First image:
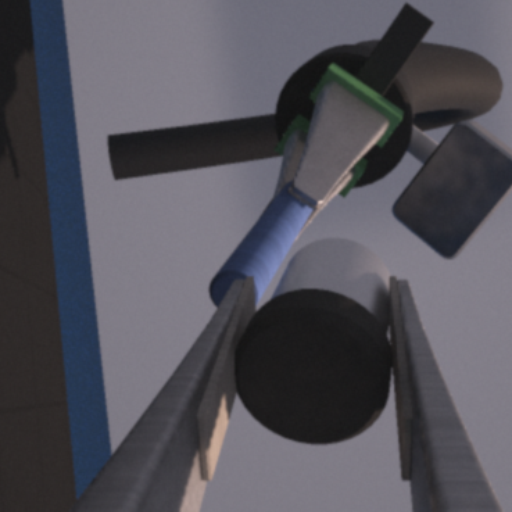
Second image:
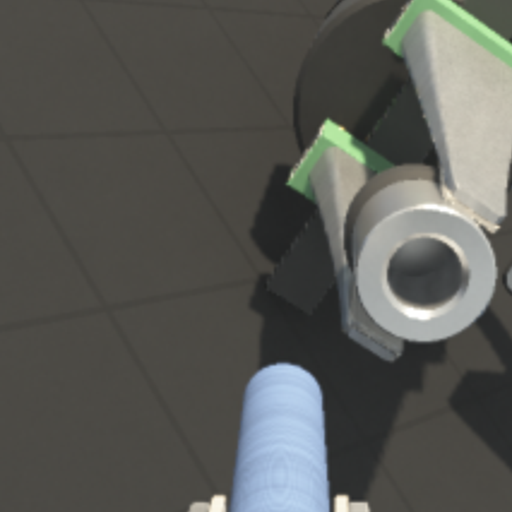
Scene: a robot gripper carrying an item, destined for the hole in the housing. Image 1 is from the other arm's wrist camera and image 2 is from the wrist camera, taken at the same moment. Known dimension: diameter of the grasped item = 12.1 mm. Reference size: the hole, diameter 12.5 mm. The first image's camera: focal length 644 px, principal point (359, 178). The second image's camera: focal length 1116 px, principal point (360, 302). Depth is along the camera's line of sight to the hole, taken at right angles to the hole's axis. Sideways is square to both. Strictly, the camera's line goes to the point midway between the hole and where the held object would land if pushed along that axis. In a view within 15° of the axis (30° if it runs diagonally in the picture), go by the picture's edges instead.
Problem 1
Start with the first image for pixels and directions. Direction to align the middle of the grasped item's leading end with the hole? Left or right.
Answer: right

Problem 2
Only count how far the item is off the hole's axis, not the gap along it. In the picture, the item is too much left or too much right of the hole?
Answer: Too much left

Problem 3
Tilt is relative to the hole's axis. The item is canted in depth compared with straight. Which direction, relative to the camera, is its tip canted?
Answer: Away from the camera

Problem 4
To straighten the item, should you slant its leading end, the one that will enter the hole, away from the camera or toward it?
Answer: toward

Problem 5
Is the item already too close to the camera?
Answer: No

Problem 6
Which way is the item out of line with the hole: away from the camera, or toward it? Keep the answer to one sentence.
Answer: It is out of line away from the camera.

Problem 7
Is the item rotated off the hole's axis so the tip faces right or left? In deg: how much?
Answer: 2 degrees left

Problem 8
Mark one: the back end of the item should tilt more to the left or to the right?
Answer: left
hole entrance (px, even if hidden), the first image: (337, 288)
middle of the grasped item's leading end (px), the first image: (231, 296)
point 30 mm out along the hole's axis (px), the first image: (354, 232)
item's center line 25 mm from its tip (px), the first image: (262, 250)
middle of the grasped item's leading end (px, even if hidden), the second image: (282, 398)
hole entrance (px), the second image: (425, 275)
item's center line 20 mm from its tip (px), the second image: (281, 447)
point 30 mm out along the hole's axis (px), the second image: (442, 332)
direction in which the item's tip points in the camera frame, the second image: [-0.06, -0.26, 0.96]
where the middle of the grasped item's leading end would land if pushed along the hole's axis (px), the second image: (285, 373)
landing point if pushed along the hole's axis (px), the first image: (216, 320)

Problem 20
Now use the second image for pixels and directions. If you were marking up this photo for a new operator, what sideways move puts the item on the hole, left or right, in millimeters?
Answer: Right, 23.8 mm

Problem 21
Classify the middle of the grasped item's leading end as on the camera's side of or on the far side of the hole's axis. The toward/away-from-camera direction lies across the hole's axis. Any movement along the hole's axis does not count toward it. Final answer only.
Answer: far side

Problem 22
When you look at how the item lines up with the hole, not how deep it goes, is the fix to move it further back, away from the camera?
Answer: No
